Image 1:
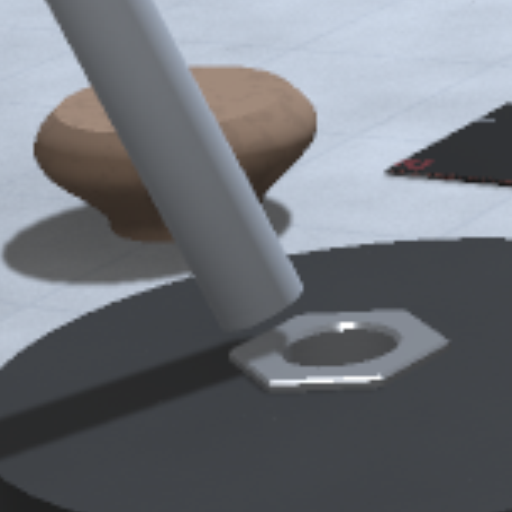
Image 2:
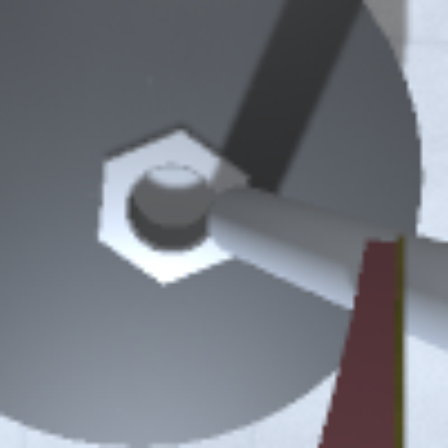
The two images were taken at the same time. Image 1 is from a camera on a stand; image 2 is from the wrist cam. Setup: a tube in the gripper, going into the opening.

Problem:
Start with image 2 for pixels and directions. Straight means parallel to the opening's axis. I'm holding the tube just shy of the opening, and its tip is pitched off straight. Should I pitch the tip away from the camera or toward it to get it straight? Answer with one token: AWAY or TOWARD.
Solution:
TOWARD
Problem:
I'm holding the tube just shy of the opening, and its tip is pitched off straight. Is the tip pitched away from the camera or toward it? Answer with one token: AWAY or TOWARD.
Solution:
AWAY
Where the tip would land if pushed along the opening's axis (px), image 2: (239, 213)
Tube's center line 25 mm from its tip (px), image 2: (304, 244)
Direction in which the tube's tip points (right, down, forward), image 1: [0.43, 0.83, 0.36]
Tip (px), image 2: (240, 220)
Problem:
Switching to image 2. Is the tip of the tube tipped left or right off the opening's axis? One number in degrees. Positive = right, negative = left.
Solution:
-18
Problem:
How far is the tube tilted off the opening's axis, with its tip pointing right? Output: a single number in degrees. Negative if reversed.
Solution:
-18
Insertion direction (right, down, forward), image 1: [0.09, 0.92, 0.38]
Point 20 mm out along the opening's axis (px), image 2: (170, 255)
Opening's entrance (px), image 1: (338, 344)
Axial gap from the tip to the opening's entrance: 3.4 mm
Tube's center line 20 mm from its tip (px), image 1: (182, 157)
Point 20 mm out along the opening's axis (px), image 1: (320, 177)
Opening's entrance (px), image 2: (172, 209)
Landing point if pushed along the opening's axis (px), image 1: (265, 334)
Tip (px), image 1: (262, 306)
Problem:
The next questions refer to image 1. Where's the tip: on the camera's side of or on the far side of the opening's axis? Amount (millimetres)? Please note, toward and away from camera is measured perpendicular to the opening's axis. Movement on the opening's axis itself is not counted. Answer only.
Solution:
6.4 mm to the far side
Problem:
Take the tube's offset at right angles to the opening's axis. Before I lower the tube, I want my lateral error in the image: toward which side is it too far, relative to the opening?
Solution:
The left.
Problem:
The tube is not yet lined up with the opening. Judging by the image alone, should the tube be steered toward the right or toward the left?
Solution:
Toward the right
